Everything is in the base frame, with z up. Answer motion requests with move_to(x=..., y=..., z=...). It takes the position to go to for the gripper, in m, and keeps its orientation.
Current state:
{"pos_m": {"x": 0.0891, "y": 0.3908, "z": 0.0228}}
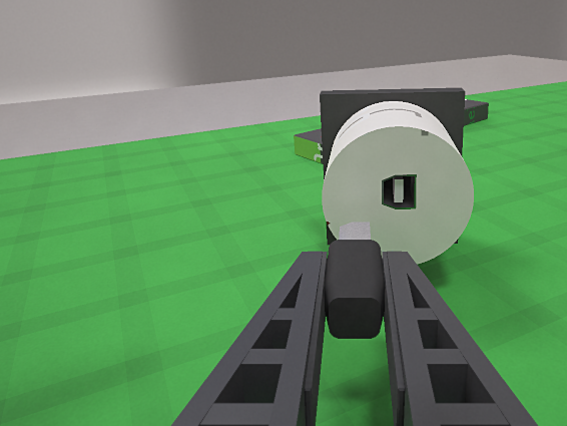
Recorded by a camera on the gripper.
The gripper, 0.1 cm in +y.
move_to(x=0.0891, y=0.3918, z=0.0228)
